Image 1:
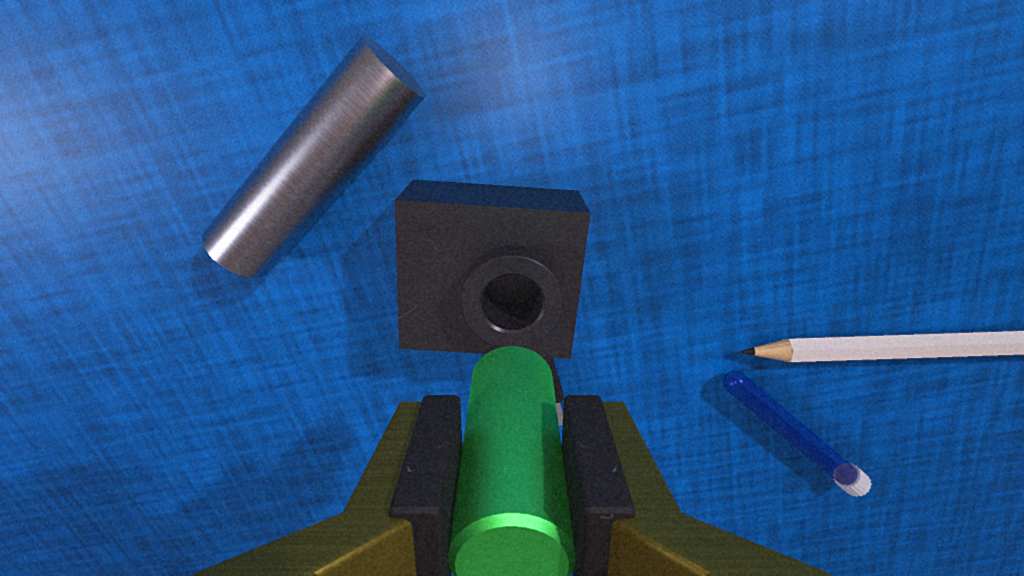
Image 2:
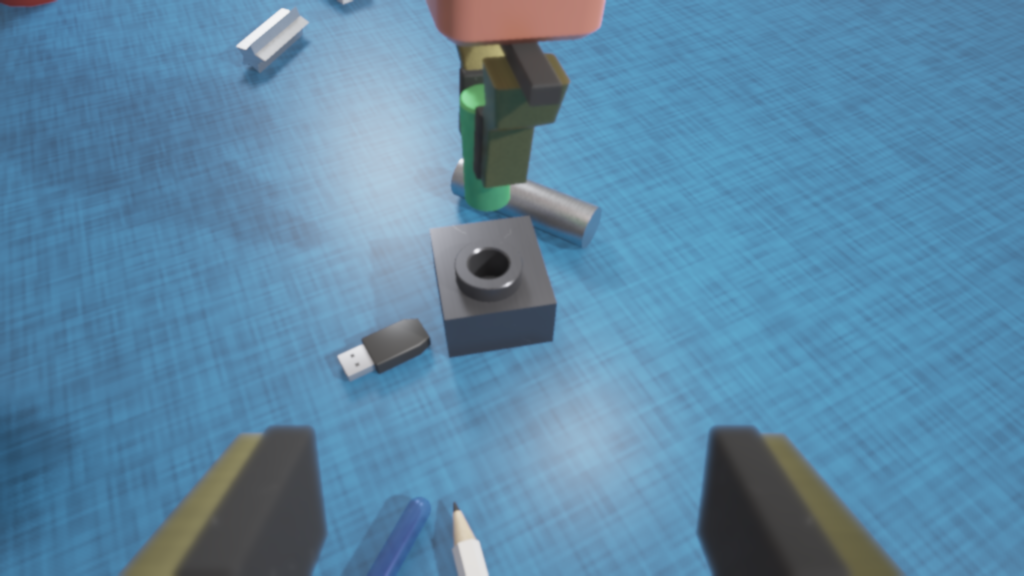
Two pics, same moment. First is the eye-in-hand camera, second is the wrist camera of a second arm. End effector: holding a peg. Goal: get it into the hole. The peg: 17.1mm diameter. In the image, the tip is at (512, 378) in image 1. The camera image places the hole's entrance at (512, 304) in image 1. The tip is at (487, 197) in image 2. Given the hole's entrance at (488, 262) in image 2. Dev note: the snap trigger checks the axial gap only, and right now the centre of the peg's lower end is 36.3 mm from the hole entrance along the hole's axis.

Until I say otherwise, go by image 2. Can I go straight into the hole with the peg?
Yes. It's lined up and straight, so guide it straight in.
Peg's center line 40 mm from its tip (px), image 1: (511, 544)
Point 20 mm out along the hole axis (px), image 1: (512, 340)
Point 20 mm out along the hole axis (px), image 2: (487, 228)
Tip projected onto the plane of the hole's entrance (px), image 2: (488, 262)
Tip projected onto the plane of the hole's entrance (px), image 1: (512, 304)
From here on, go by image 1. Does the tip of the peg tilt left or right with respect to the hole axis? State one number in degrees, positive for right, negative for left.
0.0
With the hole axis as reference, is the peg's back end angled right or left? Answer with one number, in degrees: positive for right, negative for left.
0.0
